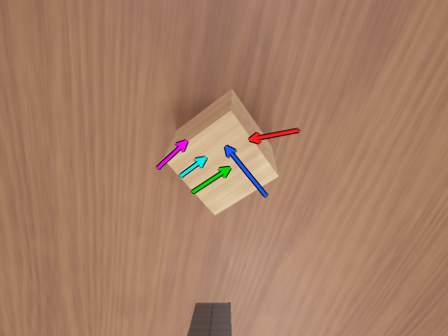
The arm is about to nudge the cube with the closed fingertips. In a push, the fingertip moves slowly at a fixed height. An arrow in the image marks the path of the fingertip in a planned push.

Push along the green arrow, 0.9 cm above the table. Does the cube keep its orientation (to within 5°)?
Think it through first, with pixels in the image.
The push goes from (193, 191) to (228, 168).
In the image, it goes mostly right.
The center of mass is at (223, 151). Projected to the push's height, it's at (224, 142).
The push's line passes below the center of mass.
Pushing right, below the center of mass, turns it counterclockwise.
Answer: No.
